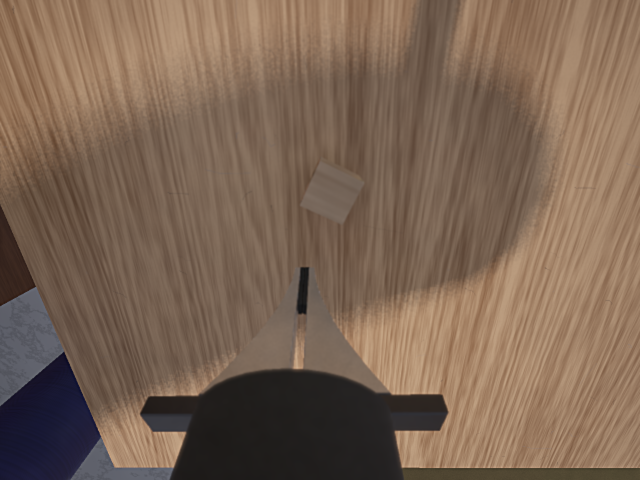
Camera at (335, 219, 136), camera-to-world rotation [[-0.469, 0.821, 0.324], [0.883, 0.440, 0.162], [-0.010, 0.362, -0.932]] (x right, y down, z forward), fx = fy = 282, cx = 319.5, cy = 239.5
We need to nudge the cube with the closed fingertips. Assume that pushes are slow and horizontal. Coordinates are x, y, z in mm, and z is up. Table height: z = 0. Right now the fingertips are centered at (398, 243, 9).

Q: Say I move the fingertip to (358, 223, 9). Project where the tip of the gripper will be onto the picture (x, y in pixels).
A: (307, 182)

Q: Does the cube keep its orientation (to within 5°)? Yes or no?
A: No

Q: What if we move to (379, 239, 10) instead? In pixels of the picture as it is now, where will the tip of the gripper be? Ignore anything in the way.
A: (316, 238)
